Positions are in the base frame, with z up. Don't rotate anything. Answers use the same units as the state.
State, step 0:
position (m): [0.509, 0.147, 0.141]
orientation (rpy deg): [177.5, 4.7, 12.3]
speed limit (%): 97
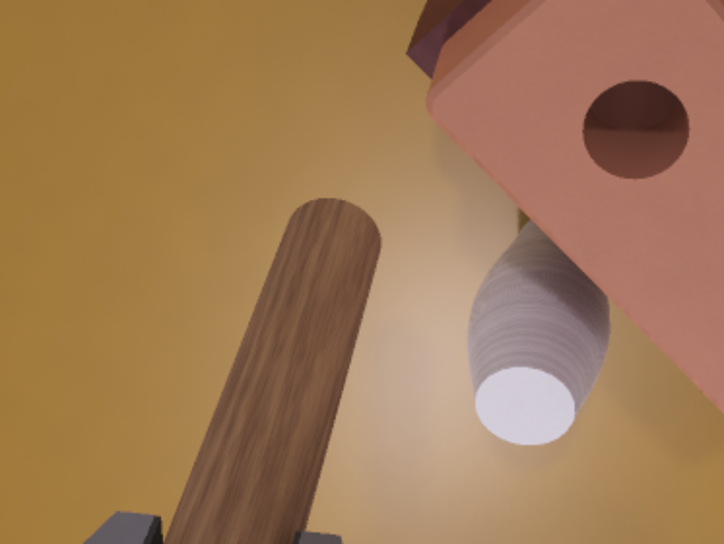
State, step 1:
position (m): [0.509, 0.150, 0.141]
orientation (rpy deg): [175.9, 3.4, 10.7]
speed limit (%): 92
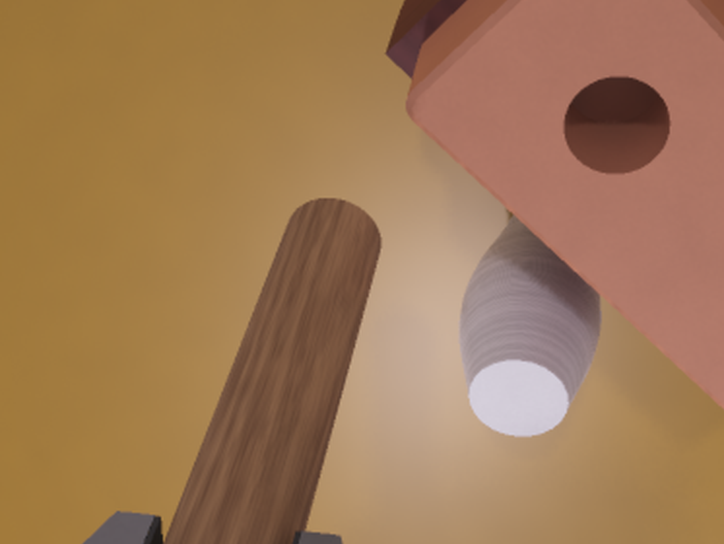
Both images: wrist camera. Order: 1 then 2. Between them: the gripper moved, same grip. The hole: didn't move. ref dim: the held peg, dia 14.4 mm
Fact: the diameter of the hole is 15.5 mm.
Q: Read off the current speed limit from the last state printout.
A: 92%

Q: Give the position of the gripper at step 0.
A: [0.509, 0.147, 0.141]
